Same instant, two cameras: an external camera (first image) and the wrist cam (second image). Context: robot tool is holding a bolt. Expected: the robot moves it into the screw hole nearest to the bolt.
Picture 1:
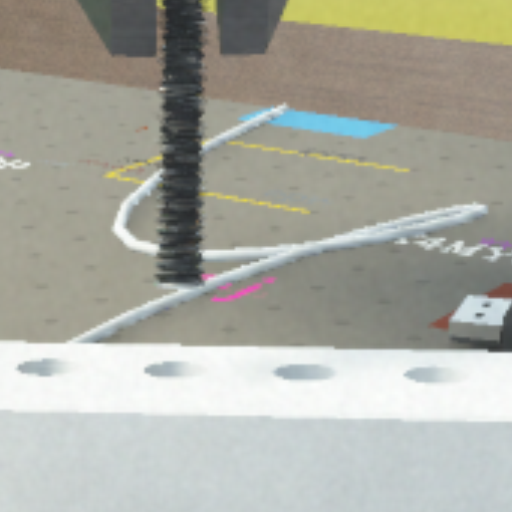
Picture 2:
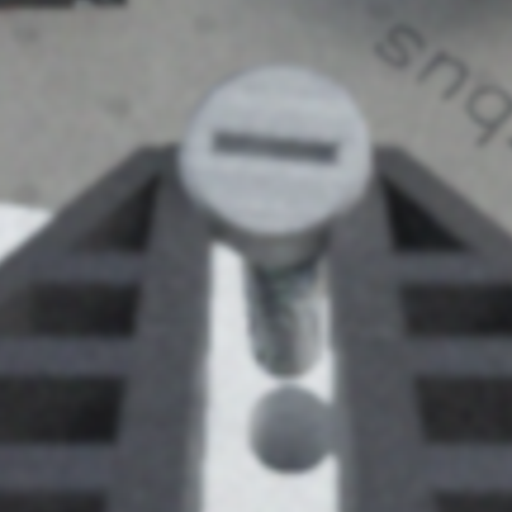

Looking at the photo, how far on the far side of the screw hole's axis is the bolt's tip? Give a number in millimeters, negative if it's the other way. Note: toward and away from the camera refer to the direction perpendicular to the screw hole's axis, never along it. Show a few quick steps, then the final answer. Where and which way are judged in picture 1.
Picture 1: tip at (179, 286), screw hole at (175, 369)
Picture 2: tip at (287, 345), screw hole at (290, 429)
Let g be the gap along the axis, d the offset away from picture 1's camera, and s the offset to the right in picture 1
s ≈ 0.5 mm
In picture 1 it looks 9.3 mm out along the axis: 0.96 g + 0.27 d = 9.3
In picture 2 it looks 6.1 mm out along the axis: 0.35 g - 0.94 d + 0.02 s = 6.1
Solving: g = 10.4 mm, d = -2.6 mm
Answer: -2.6
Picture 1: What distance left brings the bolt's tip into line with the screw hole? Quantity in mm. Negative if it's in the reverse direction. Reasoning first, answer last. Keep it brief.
Tip at (179, 286), screw hole at (175, 369)
Gap along the axis ≈ 10.4 mm
Pushed straight in, it lands at (179, 376)
Its miss has a component of 4.2 px right
Scale that way ≈ 8.7 px/mm
Offset = 4.2 / 8.7 = 0.5 mm
Answer: +0.5
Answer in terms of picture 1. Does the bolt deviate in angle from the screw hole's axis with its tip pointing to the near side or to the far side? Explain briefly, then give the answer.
If it were straight, the bolt would be seen about 77° from end-on
It's seen about 84° from end-on
Its rear end leans 84 - 77 = 7° to the far side, so its tip points to the near side
Answer: Near side
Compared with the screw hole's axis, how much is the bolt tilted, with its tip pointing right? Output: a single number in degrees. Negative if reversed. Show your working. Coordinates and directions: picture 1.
Tip at (179, 286)
30 mm back along its center line: (183, 10)
If it were straight, that would be at (178, 11)
The difference has a component of 5.3 px right
At about 9.28 px/mm, that's 5.3 / 9.28 = 0.6 mm
Its rear end leans asin(0.6 / 30) = 1° that way, so its tip points left
Answer: -1
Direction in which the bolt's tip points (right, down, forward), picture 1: [-0.01, 0.98, 0.21]
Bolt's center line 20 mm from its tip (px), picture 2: (281, 261)
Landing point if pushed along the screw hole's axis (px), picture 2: (286, 397)
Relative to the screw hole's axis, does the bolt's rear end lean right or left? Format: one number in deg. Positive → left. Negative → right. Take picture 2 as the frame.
+1
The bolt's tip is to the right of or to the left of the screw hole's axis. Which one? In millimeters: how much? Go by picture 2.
0.4 mm left
